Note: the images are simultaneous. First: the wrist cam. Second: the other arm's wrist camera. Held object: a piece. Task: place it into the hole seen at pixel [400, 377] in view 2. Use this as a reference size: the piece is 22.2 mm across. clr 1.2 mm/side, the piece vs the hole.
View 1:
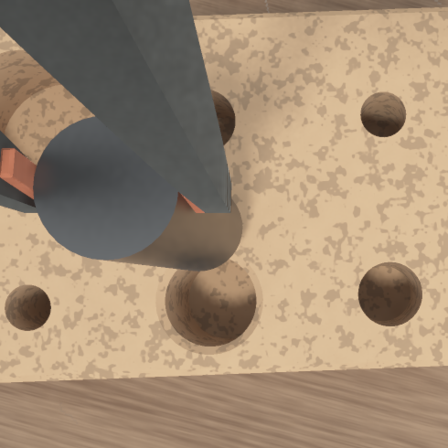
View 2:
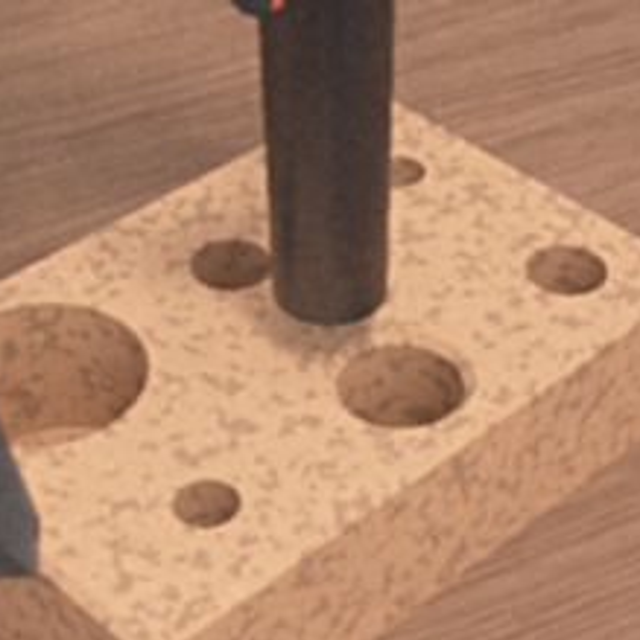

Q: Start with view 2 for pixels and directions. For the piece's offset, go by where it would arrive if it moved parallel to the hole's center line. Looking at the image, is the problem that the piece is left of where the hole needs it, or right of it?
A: It's left of it.

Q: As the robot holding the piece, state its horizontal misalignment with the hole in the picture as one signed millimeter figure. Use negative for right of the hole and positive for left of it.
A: +13 mm

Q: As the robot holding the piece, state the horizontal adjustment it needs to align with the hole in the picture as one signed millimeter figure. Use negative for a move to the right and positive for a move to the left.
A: -13 mm

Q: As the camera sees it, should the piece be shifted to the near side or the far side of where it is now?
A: the near side
